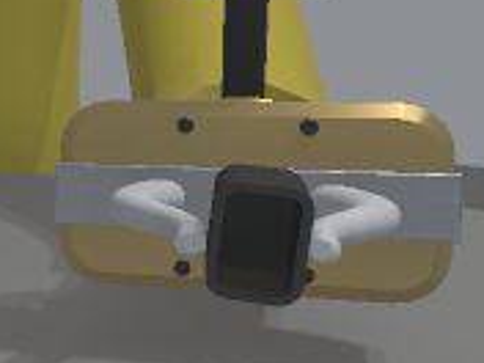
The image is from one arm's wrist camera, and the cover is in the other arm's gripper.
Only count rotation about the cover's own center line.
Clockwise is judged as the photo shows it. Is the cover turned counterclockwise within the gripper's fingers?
no
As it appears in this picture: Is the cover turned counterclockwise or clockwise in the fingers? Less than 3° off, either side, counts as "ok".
clockwise
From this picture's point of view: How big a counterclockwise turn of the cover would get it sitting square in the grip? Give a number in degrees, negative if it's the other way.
6
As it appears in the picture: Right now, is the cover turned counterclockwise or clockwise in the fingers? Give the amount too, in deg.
clockwise, 6°
